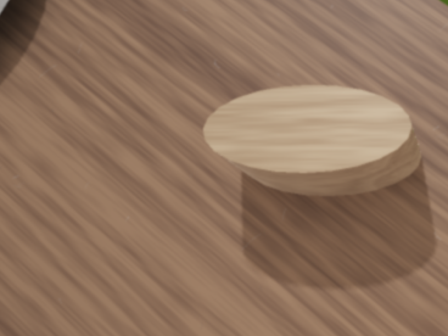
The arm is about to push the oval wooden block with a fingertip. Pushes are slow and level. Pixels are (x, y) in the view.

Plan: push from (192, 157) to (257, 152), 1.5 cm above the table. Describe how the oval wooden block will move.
It slides along with almost no turn.
